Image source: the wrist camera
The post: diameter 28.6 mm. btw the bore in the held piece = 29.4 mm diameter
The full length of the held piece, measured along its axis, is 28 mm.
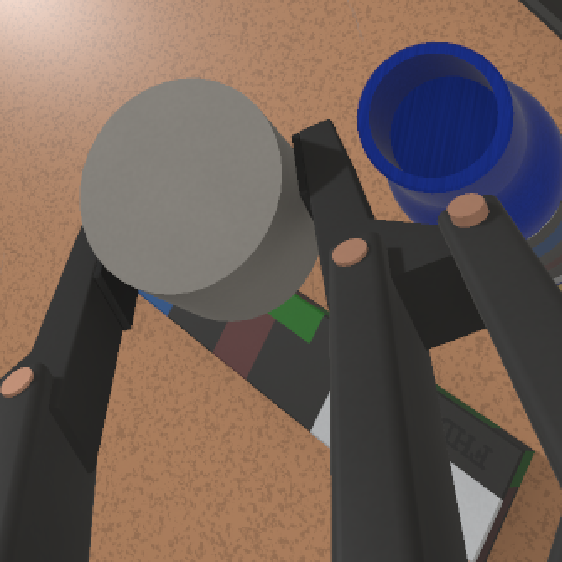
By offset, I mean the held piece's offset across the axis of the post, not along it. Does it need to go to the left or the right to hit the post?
right
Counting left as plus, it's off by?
36.1 mm
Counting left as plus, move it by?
-36.1 mm
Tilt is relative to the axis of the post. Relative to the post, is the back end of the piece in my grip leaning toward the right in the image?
Yes
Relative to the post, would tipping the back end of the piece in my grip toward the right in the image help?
No
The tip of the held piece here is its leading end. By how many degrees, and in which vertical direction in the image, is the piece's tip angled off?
3° down
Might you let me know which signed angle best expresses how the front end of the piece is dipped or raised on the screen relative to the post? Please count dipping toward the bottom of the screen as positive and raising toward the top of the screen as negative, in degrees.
+3°
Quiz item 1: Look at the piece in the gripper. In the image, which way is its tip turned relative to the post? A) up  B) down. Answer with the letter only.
B
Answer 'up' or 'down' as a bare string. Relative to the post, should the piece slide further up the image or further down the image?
up
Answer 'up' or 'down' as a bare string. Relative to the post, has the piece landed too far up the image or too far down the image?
down
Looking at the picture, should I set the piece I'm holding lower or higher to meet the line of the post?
higher
